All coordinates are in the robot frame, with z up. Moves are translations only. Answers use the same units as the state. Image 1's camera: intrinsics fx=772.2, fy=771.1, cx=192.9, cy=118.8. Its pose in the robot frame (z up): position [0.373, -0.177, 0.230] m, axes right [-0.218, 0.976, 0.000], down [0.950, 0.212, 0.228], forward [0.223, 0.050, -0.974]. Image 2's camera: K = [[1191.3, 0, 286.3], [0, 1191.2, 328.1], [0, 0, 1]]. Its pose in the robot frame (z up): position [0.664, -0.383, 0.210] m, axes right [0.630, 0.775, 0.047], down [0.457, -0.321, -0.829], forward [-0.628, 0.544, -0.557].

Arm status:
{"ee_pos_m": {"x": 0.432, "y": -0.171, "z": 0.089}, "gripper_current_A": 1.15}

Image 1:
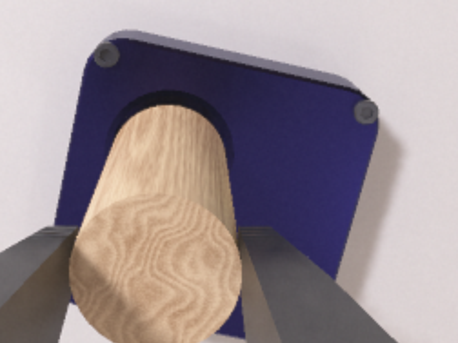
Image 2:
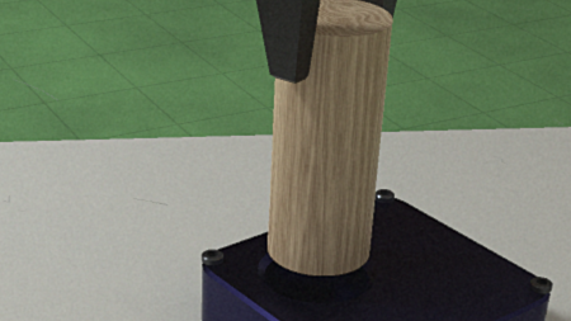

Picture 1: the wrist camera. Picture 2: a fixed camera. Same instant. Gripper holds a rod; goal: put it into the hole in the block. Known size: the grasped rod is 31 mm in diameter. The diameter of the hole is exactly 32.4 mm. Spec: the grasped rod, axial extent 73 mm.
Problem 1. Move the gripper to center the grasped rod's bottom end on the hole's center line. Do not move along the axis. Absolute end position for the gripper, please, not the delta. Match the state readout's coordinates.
{"x": 0.432, "y": -0.171, "z": 0.089}
